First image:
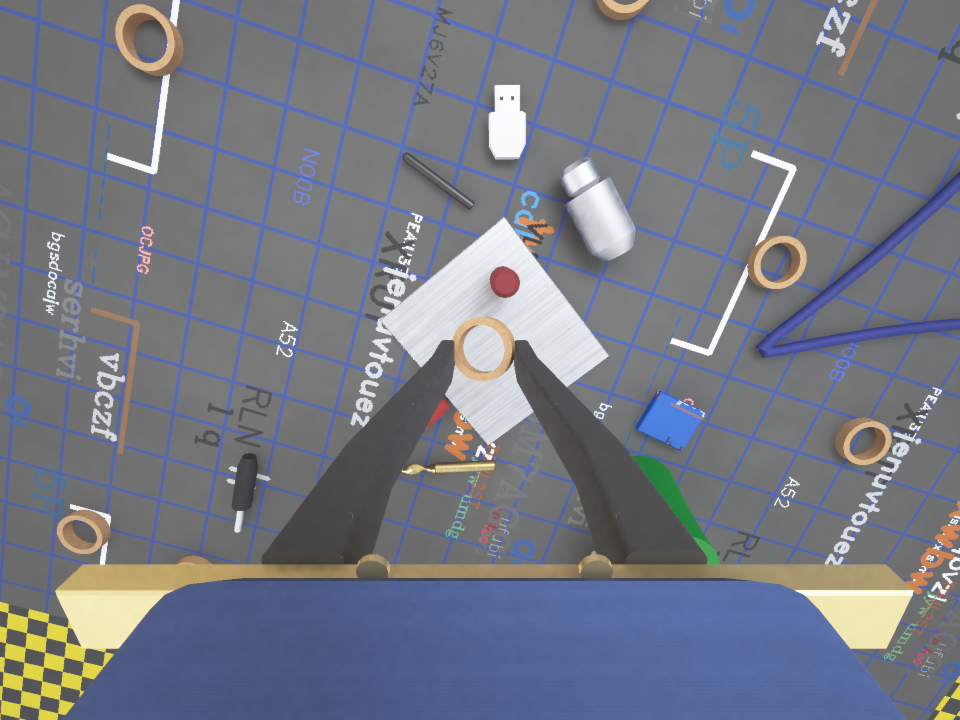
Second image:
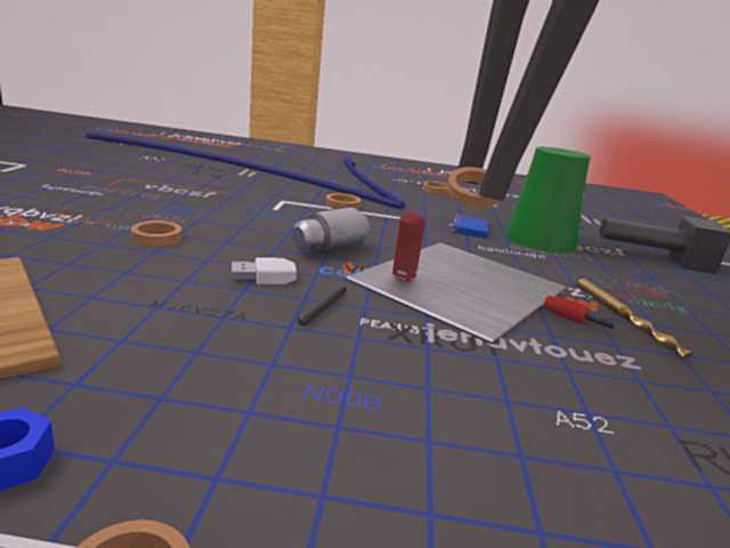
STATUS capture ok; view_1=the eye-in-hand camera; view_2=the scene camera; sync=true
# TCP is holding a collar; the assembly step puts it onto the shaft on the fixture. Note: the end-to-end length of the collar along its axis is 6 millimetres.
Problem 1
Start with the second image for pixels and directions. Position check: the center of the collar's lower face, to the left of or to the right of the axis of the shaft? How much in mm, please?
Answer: right, 28 mm
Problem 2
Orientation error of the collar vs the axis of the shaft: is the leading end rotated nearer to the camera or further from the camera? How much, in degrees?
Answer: further, 20°
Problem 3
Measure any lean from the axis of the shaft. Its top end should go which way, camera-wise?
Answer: Away from the camera.
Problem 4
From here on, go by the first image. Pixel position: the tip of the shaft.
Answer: (505, 283)
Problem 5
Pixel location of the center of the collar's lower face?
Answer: (485, 348)
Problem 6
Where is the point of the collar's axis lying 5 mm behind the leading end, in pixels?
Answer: (481, 349)
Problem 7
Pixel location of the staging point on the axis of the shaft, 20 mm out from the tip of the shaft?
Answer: (507, 286)
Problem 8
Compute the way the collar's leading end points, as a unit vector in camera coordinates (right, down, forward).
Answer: [0.32, -0.11, 0.94]
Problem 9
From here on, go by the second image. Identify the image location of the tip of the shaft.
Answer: (413, 216)
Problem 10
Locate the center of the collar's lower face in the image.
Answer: (473, 192)
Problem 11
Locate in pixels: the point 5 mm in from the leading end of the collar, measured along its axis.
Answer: (475, 184)
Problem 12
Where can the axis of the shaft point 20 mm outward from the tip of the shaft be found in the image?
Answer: (419, 178)
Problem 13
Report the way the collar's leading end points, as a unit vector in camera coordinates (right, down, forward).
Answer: [-0.06, 0.74, 0.67]
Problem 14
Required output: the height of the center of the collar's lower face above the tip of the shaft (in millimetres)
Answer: 17 mm
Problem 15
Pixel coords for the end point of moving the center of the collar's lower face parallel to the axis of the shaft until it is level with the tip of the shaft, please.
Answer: (467, 223)
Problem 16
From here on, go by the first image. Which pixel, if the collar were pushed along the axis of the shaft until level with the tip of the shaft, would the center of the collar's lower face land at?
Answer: (485, 340)
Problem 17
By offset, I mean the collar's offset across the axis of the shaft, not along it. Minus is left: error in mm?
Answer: -9 mm
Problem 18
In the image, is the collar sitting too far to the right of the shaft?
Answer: No
